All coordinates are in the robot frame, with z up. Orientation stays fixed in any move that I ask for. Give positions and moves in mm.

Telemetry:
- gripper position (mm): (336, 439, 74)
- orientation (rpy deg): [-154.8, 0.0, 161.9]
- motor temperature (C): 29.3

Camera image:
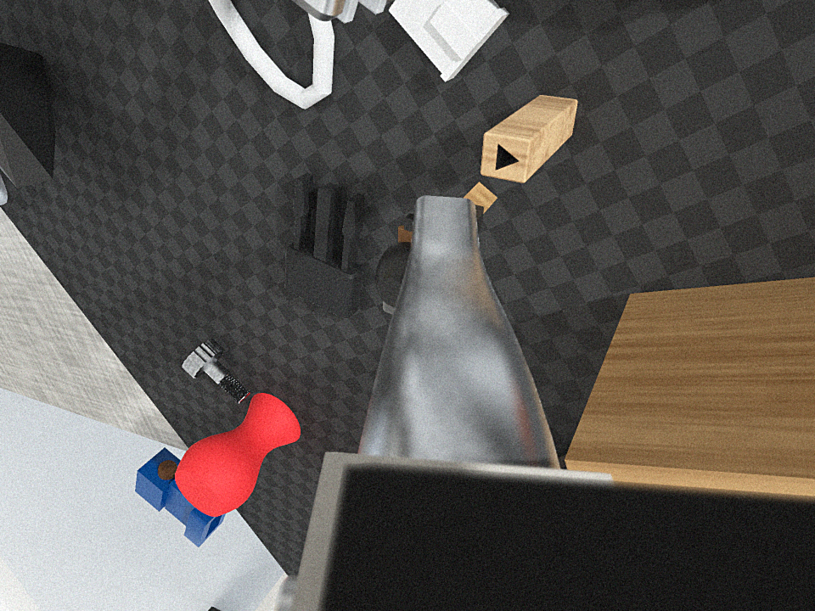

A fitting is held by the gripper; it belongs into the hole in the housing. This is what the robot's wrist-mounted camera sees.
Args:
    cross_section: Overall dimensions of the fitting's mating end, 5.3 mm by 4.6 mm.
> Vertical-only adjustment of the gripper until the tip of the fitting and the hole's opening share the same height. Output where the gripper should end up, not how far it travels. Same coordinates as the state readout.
(336, 439, 73)
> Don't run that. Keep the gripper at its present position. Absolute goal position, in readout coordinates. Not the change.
(336, 439, 74)
